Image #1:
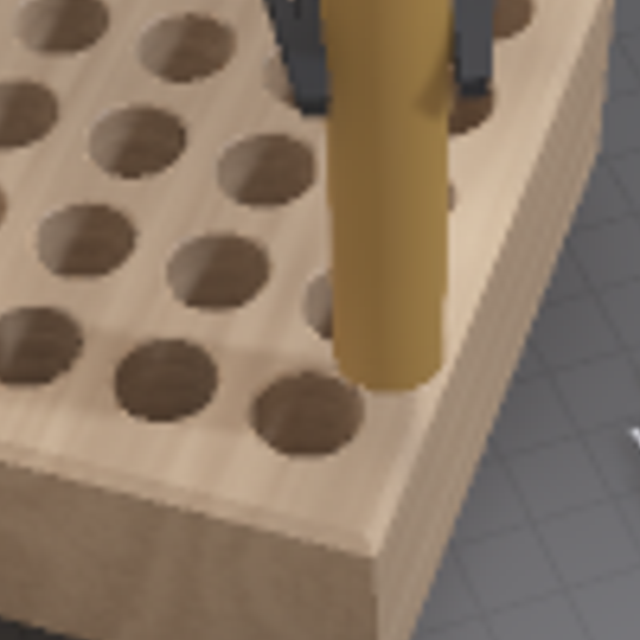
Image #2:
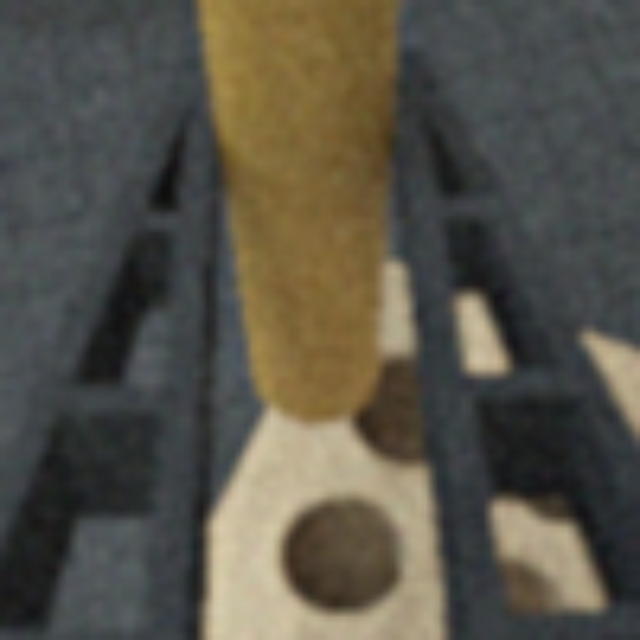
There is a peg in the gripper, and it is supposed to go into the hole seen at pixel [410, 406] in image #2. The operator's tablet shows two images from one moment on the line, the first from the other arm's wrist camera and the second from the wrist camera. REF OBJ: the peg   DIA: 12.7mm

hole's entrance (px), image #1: (306, 411)
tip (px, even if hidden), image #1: (389, 363)
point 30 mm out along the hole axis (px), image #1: (296, 235)
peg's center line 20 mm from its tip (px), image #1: (388, 235)
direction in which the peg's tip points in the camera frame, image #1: [0.08, 0.56, 0.82]
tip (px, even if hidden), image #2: (316, 373)
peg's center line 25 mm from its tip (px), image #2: (311, 267)
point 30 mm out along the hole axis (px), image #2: (423, 271)
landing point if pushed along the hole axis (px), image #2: (317, 404)
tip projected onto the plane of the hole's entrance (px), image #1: (390, 406)

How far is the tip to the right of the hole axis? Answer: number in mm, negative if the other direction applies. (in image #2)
-9.9

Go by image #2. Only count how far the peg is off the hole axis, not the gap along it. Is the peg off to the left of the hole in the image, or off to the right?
It's off to the left.

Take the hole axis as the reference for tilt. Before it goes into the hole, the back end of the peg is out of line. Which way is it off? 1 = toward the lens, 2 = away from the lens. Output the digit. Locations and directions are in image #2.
1

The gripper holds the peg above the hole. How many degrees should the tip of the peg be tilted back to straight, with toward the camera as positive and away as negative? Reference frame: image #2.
+3.0°

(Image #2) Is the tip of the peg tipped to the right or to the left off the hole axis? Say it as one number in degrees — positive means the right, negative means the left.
-0.1

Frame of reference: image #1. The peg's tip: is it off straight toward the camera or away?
Toward, by 3.0°.

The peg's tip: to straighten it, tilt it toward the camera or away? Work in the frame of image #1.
Away, by 3.0°.
